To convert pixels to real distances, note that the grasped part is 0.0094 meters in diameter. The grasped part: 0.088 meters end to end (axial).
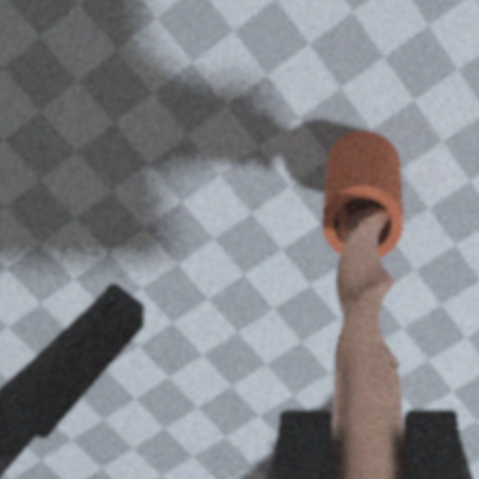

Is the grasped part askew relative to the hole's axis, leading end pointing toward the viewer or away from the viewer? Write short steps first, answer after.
If it were straight, the grasped part would be seen about 25° from end-on
It's seen about 27° from end-on
Its tail end leans 27 - 25 = 2° away from the viewer, so its leading end points toward the viewer
Answer: Toward
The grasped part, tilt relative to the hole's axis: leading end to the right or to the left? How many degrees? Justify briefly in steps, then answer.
Leading end at (364,221)
50 mm back along its center line: (367,387)
If it were straight, that would be at (361,375)
The difference has a component of 6.0 px to the right
At about 7.23 px/mm, that's 6.0 / 7.23 = 0.8 mm
Its tail end leans asin(0.8 / 50) = 1° that way, so its leading end points to the left
Answer: 1° left
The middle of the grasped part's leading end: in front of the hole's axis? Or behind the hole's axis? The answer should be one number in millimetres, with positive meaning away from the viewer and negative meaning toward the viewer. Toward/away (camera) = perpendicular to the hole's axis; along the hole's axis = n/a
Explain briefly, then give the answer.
Leading end at (364,221), hole at (362,224)
Gap along the axis ≈ 0.2 mm
Pushed straight in, it lands at (364,221)
Its miss has a component of 3.1 px toward the viewer
Scale that way ≈ 5.35 px/mm
Offset = 3.1 / 5.35 = 0.6 mm
Answer: -0.6
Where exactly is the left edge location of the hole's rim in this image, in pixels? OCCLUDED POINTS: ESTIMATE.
(333,223)
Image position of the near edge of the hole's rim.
(363,196)
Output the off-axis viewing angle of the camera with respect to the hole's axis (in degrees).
25
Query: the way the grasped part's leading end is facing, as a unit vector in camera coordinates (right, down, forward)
[-0.01, -0.62, 0.78]
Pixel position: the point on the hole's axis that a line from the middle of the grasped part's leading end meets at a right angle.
(362,225)
